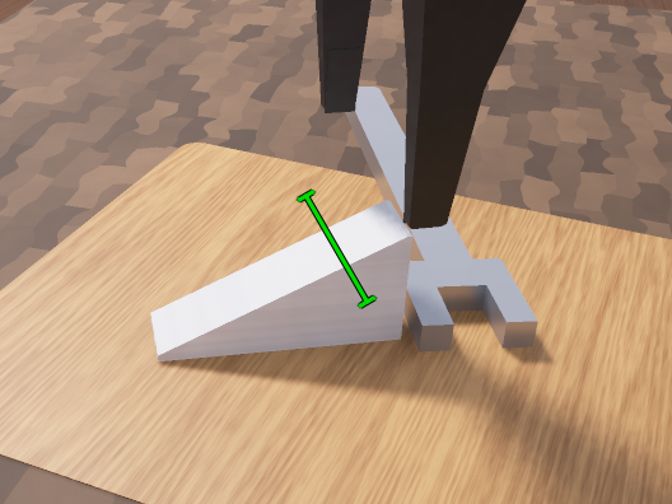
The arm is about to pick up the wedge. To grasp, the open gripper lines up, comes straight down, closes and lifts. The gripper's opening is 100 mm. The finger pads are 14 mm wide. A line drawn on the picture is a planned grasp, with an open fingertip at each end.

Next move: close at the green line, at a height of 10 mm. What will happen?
A finger hits the wedge on the way in.
